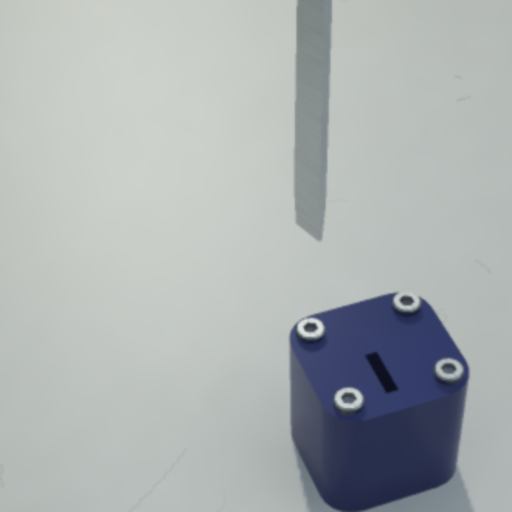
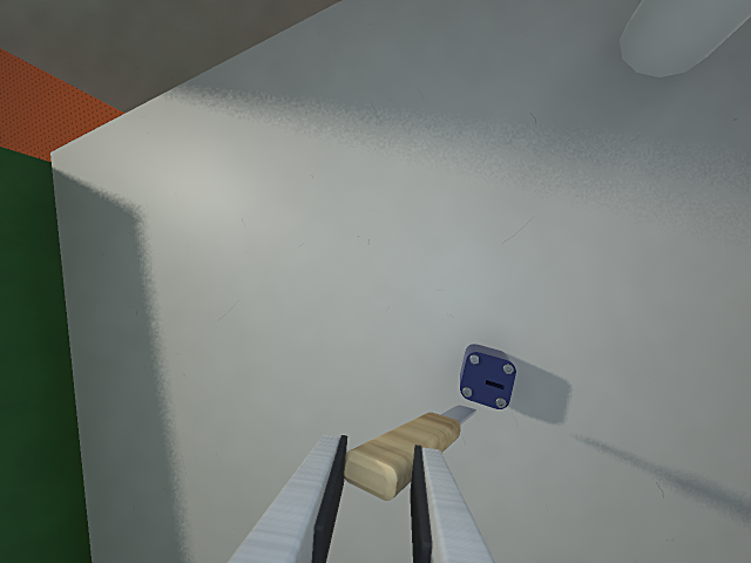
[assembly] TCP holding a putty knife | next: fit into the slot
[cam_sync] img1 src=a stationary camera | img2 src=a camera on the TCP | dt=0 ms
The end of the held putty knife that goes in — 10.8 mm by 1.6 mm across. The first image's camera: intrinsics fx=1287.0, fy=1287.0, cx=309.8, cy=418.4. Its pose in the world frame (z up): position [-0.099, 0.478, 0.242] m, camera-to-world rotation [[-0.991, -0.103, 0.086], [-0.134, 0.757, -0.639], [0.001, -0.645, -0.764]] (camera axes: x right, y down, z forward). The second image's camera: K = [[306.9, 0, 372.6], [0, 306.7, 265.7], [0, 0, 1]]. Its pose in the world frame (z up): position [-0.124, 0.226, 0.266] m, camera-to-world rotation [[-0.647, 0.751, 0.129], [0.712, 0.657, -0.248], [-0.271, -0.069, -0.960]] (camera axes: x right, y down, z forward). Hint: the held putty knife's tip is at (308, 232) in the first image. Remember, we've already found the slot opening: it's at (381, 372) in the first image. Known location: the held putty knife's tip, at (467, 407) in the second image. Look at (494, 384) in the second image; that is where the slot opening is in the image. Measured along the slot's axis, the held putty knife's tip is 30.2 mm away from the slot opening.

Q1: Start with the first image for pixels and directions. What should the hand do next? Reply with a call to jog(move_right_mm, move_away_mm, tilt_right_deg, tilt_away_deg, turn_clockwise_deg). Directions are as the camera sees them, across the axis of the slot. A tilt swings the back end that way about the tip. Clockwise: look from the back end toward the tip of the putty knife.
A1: jog(16.4, -11.1, -1, -17, 7)
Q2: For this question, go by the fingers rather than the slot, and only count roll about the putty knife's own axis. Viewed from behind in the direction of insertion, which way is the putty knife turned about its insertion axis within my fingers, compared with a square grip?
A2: Clockwise
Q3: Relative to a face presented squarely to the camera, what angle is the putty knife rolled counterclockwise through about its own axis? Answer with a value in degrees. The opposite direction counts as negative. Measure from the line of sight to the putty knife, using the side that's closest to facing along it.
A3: +29
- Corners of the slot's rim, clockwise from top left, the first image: (364, 355), (376, 351), (399, 389), (386, 393)
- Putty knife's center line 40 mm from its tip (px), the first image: (313, 39)
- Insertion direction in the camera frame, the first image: [0.00, 0.65, 0.76]
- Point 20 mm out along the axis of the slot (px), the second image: (498, 394)
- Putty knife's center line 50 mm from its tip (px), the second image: (445, 423)
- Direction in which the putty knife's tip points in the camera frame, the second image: [0.48, 0.24, 0.84]
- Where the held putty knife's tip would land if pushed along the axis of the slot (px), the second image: (466, 391)
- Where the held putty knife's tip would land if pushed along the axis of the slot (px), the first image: (308, 333)
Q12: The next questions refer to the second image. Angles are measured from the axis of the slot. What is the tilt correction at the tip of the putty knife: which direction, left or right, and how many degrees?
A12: Left, 11°
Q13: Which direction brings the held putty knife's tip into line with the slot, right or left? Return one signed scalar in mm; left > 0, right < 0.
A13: -20
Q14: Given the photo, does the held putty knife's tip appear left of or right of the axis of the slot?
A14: Left
